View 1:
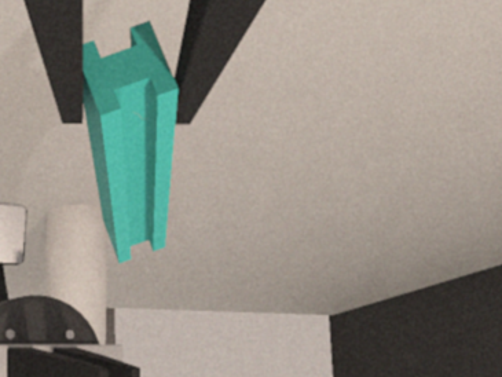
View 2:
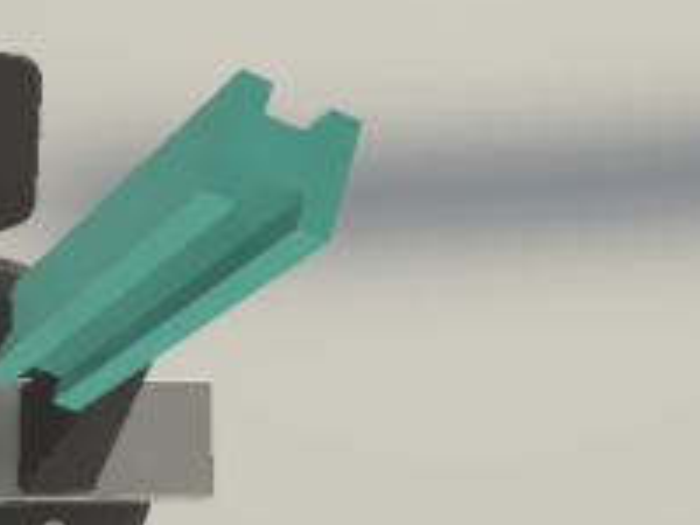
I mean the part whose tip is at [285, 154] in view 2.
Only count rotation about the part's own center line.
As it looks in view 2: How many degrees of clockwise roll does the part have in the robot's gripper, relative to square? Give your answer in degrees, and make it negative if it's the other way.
19

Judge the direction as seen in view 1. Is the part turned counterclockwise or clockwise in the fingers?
Counterclockwise

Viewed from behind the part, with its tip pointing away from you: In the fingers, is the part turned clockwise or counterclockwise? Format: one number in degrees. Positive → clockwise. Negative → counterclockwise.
-19

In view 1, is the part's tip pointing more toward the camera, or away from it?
Away
